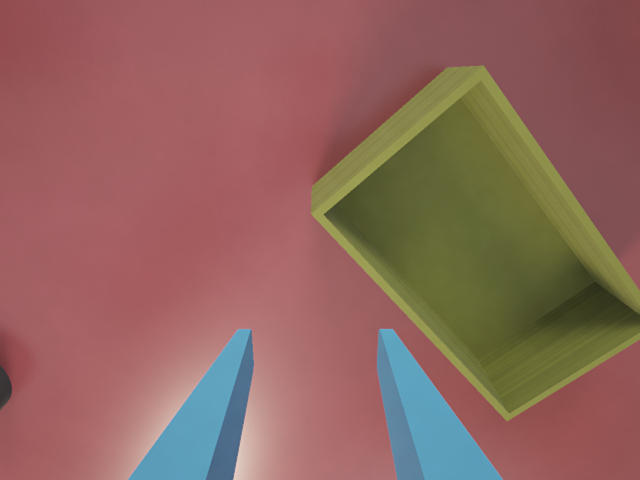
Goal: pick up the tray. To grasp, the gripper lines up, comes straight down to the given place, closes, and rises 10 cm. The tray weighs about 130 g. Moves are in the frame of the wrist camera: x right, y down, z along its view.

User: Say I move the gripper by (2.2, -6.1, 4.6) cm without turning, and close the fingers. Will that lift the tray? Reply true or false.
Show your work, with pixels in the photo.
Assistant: Open fingertips: (318, 182) and (413, 183)
Their height above the table: 5.5 cm
Way in: clear.
Between the pads: nothing. They close 0.3 cm short of it.
Answer: false

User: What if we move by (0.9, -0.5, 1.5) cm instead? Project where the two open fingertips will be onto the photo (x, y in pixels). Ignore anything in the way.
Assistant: (283, 323) and (396, 323)

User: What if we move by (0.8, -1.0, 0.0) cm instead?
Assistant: (276, 318) and (401, 318)

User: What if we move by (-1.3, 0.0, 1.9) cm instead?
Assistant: (227, 334) and (337, 334)

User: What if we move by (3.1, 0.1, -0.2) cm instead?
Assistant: (345, 352) and (472, 351)

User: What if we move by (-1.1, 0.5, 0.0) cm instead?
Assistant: (220, 360) and (345, 360)

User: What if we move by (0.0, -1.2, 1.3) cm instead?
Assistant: (258, 304) and (372, 304)

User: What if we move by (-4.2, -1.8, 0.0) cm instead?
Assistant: (127, 293) and (252, 293)

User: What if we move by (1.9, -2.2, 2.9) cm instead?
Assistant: (310, 274) and (413, 274)
